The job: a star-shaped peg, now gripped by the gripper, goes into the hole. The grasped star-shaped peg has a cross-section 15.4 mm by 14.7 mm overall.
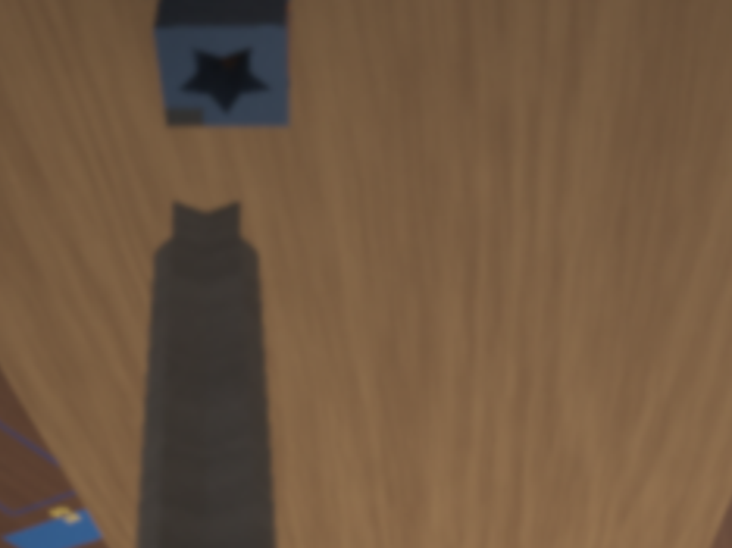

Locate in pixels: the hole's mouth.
(223, 78)
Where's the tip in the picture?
(206, 236)
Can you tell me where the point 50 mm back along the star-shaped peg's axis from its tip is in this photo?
(206, 462)
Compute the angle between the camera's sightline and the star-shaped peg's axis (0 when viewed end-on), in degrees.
31°
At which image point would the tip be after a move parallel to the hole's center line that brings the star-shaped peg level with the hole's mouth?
(220, 83)
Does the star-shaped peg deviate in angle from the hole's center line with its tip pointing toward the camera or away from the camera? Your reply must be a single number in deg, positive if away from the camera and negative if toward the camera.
15
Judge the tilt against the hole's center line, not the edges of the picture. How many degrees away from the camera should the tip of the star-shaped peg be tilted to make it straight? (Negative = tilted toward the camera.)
-15°
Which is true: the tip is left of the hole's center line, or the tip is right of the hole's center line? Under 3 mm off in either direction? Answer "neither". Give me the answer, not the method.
neither
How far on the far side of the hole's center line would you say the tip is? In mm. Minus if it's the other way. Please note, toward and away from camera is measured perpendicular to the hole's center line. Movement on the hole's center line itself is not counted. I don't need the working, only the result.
1.3
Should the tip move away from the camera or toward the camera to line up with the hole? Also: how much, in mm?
Toward, 1.3 mm
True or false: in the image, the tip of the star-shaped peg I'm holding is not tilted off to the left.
False
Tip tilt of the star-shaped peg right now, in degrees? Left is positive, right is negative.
+3°
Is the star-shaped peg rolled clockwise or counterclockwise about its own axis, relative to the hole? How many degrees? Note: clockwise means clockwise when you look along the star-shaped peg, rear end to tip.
Clockwise, 4°
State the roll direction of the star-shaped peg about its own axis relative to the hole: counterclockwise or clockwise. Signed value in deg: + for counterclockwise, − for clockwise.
-4
